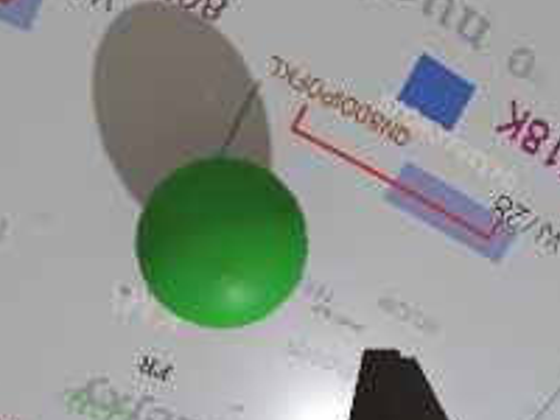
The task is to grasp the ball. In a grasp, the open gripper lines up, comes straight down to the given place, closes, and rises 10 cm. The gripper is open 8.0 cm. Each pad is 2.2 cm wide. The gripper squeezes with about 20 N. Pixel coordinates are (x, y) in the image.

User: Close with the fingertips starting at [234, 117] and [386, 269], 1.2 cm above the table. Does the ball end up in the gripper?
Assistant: No.
